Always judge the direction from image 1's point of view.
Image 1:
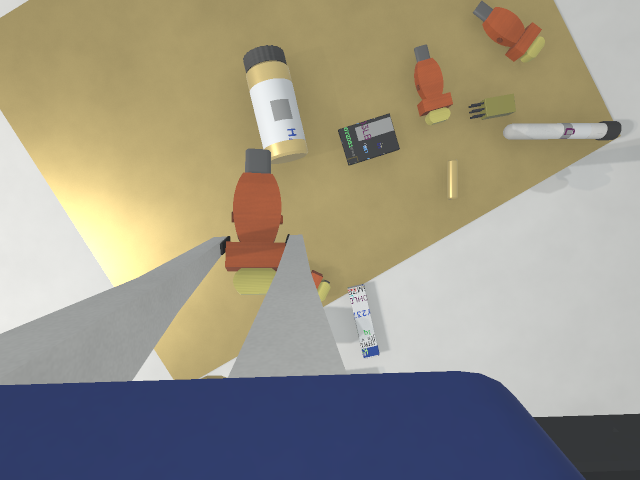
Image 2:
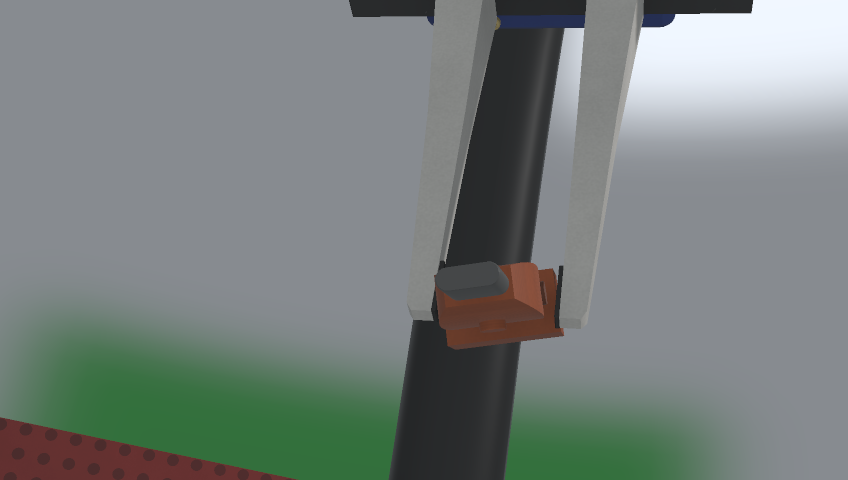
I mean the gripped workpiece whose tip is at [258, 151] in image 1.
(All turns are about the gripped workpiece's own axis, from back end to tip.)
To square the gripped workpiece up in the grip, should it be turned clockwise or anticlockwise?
anticlockwise
